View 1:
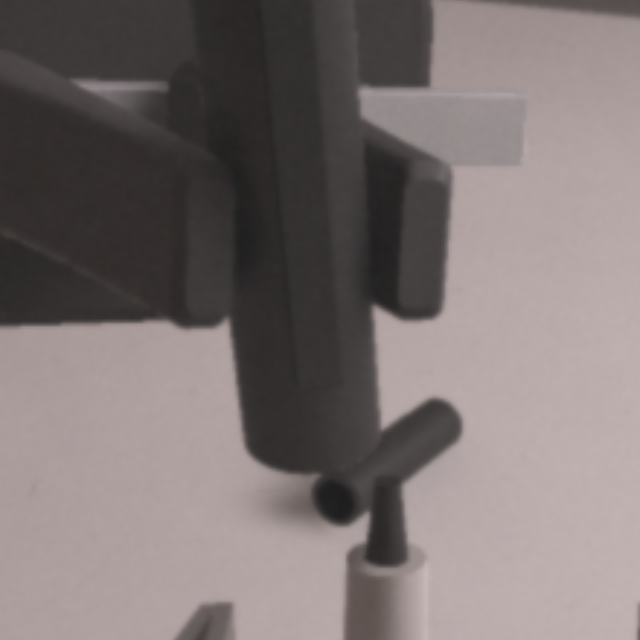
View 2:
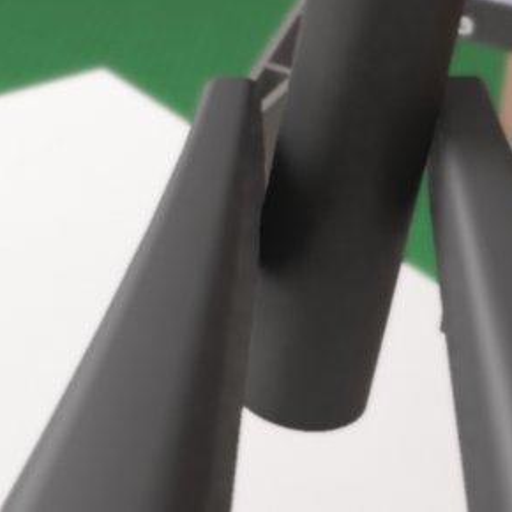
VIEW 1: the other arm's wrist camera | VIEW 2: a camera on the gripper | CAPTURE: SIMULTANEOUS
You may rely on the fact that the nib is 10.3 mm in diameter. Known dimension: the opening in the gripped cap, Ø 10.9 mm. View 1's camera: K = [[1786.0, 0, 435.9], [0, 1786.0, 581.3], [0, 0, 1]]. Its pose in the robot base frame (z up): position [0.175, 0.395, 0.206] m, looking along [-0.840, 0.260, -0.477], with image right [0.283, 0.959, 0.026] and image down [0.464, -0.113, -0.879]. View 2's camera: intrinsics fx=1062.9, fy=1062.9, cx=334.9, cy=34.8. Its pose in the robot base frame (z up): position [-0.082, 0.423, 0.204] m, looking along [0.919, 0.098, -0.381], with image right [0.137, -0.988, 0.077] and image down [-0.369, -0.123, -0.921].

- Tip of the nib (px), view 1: x=387, y=480
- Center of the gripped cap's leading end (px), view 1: x=312, y=436
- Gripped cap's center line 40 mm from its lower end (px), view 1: x=278, y=76
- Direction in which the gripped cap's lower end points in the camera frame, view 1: [0.04, 0.78, 0.62]
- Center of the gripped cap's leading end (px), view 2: x=297, y=389
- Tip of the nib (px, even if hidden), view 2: x=197, y=462
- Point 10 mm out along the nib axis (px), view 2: x=199, y=385
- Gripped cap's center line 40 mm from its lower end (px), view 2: x=380, y=20
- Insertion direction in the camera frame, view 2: [-0.08, 0.92, 0.38]
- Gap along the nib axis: 8.0 mm
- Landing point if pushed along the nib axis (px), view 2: x=293, y=448
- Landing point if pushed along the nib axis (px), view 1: x=313, y=504
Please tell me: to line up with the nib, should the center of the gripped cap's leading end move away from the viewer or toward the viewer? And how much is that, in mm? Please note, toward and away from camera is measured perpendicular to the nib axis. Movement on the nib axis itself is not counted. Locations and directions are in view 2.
Toward, 2.3 mm
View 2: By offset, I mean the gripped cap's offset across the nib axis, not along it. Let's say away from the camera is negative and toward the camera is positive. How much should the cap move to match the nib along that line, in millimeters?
+2.3 mm
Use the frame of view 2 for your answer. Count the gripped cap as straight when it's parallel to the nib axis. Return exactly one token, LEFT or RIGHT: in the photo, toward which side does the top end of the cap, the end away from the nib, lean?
RIGHT
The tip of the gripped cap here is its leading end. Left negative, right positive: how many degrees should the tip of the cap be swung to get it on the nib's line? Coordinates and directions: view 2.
8°
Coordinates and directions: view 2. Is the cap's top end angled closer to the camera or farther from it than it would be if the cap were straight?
It's angled farther from the camera.
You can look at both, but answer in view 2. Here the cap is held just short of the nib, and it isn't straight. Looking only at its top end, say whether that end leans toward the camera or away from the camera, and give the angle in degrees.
Away from the camera, 7°
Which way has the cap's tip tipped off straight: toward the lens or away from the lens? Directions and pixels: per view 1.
Away from the lens, by 10°.
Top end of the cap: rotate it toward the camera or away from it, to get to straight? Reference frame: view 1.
Away
